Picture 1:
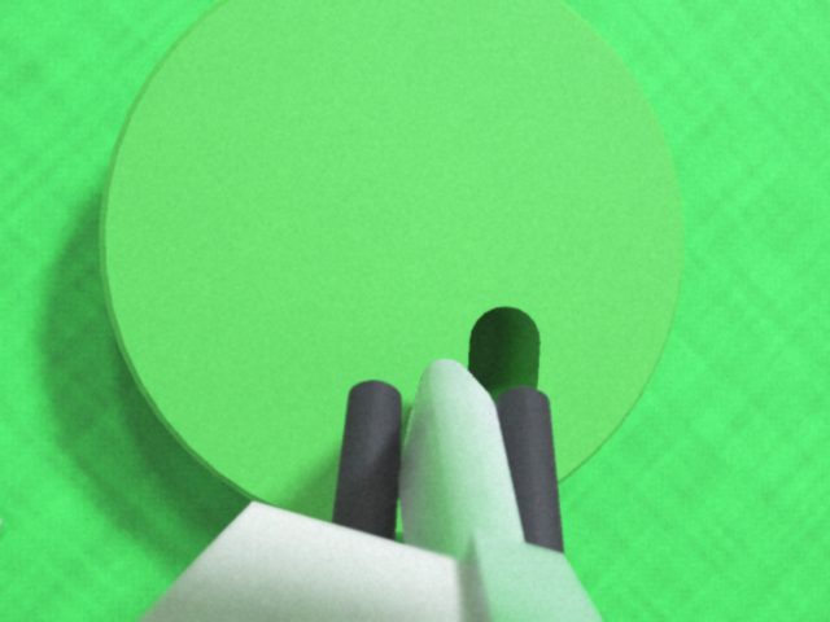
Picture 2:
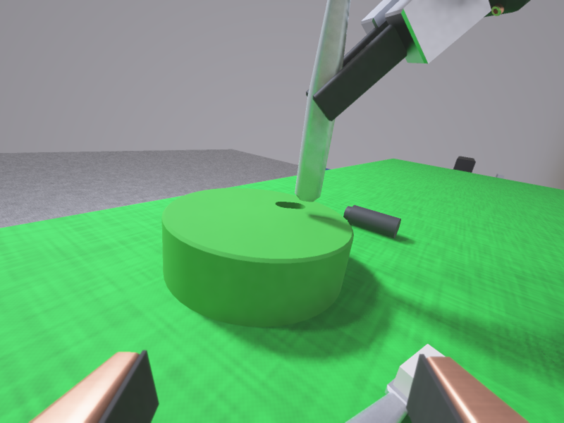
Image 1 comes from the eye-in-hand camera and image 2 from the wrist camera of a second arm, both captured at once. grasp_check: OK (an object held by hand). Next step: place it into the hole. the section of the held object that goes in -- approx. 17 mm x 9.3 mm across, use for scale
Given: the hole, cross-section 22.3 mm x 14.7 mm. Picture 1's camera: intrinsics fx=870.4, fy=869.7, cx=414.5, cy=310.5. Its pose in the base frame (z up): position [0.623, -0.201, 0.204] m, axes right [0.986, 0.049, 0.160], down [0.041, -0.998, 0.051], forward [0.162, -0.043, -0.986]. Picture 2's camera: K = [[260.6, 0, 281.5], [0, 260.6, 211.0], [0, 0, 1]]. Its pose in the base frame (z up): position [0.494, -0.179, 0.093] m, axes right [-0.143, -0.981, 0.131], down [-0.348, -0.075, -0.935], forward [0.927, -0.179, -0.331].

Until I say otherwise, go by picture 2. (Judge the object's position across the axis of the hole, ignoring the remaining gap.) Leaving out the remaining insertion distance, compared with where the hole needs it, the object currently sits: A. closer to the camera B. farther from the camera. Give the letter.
A
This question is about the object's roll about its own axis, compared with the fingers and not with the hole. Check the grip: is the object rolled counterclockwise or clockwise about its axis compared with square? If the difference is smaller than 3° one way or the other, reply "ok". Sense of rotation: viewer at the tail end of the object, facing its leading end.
clockwise
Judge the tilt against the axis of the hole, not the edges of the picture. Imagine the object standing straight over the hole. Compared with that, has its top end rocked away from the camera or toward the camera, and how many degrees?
Toward the camera, 11 degrees.
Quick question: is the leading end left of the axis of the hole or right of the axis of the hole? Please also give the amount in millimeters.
right, 10.5 mm
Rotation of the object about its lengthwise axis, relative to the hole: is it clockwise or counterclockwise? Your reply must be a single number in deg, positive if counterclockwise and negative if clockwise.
-13
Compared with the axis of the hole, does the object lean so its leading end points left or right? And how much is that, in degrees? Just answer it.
right, 1°
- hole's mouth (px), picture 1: (503, 362)
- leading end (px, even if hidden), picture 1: (439, 402)
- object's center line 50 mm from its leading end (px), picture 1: (444, 437)
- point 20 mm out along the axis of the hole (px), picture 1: (533, 374)
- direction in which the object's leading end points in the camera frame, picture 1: [0.01, 0.02, 1.00]
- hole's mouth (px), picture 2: (290, 205)
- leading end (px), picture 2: (306, 199)
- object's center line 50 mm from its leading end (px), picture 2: (319, 121)
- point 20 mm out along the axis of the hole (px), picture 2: (294, 178)
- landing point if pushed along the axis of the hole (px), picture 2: (304, 213)
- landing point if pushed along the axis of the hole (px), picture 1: (430, 395)
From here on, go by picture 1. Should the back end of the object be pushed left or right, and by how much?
Right, 10°
